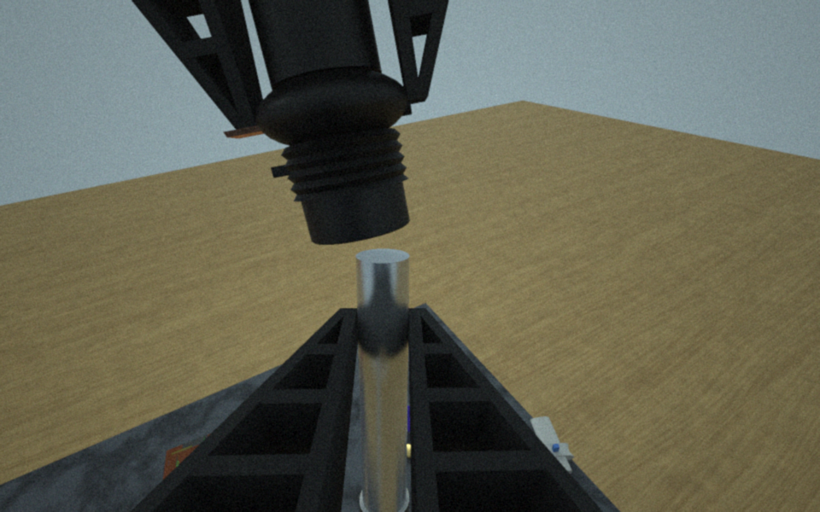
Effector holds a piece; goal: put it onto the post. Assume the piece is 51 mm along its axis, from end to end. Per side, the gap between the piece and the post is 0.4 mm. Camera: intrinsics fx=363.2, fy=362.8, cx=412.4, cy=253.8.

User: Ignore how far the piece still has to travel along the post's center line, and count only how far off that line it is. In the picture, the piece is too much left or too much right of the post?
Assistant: Too much left

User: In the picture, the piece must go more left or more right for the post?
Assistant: More right

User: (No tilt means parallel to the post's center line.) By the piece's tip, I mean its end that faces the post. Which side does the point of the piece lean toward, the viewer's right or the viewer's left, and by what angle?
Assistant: The viewer's right, 11°
